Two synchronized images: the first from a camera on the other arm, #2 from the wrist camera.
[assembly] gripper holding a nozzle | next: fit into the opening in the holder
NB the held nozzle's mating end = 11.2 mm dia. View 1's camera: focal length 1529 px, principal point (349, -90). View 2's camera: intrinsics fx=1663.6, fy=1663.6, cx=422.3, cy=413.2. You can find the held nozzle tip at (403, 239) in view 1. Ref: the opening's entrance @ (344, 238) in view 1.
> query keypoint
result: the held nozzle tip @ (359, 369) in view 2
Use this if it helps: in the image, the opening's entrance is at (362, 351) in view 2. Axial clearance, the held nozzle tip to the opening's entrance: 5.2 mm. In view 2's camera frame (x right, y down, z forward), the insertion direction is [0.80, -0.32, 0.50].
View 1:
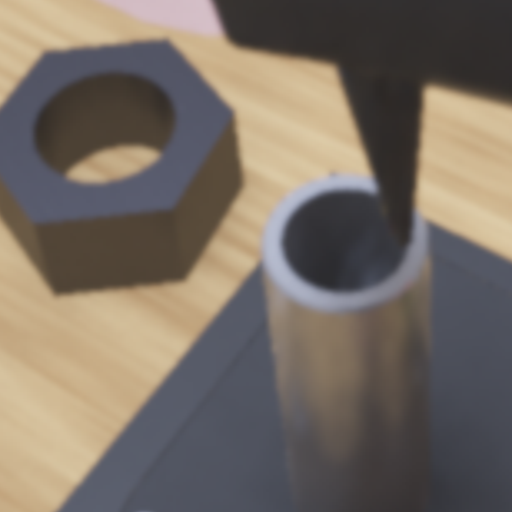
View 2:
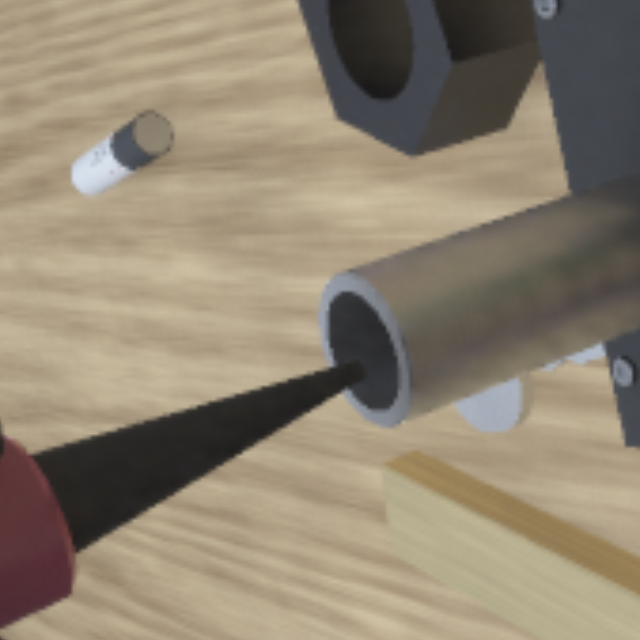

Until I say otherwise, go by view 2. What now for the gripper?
Tilt the nozzle's rear end 3° up in the image and 3° towards the camera, pivoting on its tip. Move the nozzle 1.7 mm up in the image and 7.4 mm away from the camera. Then guide it straight in.
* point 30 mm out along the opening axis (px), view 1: (332, 51)
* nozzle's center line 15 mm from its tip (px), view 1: (392, 151)
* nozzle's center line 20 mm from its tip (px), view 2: (199, 439)
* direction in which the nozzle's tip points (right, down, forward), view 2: [0.80, -0.37, 0.46]
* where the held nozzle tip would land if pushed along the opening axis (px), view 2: (398, 354)
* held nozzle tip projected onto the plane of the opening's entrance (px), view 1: (404, 268)
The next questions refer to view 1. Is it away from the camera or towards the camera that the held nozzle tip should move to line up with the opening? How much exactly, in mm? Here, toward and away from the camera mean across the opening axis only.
4.2 mm away
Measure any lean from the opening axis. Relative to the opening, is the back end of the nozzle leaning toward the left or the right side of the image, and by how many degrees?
Toward the left side, 3 degrees
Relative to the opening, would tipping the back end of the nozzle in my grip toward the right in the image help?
Yes
